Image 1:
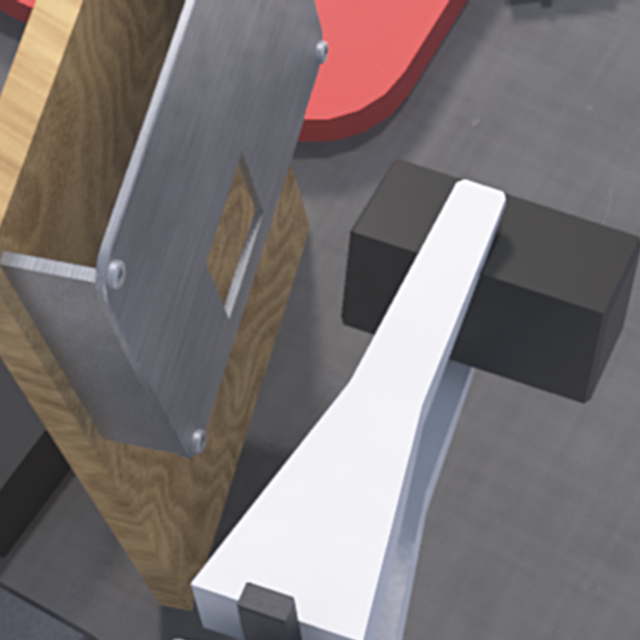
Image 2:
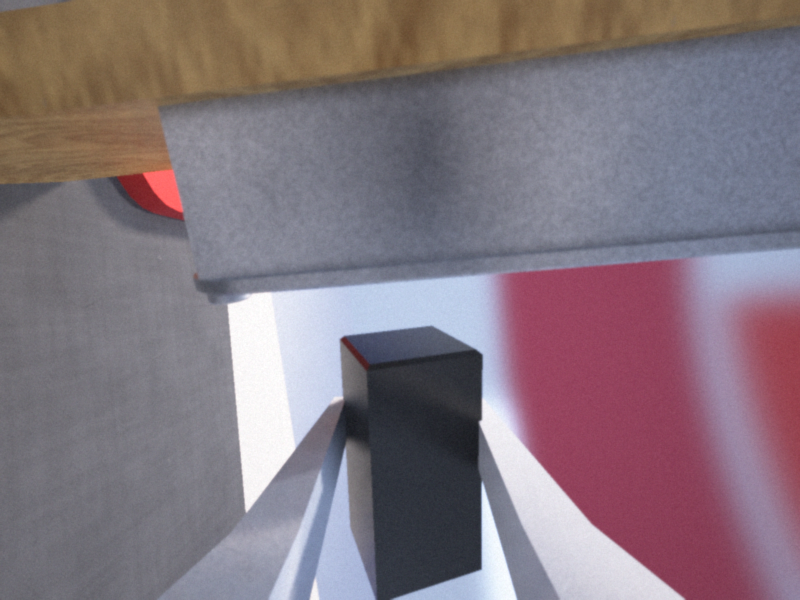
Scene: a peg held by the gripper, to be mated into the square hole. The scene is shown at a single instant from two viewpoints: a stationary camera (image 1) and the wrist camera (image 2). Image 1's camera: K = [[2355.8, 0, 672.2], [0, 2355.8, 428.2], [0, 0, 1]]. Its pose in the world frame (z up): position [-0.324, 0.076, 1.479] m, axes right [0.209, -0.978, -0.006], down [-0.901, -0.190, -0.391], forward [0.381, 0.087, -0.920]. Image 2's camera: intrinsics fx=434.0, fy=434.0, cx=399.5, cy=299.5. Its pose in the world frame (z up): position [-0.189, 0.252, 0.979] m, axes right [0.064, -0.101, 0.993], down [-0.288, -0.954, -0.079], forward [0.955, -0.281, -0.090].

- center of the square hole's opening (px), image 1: (235, 236)
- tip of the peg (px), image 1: (366, 240)
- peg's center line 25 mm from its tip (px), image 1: (462, 271)
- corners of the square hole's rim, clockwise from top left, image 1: (242, 151), (263, 211), (229, 319), (205, 262)
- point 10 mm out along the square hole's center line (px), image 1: (275, 243)
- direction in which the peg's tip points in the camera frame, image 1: [-0.95, -0.31, 0.07]
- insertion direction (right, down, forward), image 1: [-0.98, -0.19, 0.09]
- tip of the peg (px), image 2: (405, 341)
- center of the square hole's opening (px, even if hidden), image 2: (393, 229)
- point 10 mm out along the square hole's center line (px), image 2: (397, 270)
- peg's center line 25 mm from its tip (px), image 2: (407, 427)
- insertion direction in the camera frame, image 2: [-0.10, -0.95, -0.28]
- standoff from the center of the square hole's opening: 31.3 mm
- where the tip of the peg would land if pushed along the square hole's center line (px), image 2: (393, 226)
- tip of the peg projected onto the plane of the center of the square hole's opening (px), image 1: (242, 216)
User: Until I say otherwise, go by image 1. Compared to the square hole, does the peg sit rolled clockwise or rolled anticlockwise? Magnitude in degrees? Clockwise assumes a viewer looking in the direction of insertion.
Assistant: clockwise, 24°
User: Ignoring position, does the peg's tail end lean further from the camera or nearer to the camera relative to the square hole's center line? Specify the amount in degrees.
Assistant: further, 1°
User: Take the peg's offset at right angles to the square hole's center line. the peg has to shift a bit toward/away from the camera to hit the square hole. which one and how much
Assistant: toward, 2.9 mm
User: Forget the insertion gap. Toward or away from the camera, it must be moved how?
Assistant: Toward the camera
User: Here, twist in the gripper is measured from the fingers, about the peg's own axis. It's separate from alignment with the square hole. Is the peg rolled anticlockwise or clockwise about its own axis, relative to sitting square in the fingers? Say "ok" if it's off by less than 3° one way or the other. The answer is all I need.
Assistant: clockwise
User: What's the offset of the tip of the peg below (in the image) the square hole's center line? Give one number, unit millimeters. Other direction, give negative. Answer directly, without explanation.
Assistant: -5.0
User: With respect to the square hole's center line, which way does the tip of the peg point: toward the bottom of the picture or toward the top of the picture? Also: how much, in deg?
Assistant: up, 7°
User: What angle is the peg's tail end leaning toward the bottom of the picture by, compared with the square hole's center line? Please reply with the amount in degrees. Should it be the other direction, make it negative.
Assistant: 7
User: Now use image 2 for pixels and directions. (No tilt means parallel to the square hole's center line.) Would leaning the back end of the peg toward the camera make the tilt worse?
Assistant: Yes
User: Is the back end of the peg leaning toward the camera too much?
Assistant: Yes
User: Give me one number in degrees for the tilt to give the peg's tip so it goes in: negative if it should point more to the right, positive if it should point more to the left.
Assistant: +4°
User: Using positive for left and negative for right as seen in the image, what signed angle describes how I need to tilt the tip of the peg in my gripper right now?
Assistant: 4°
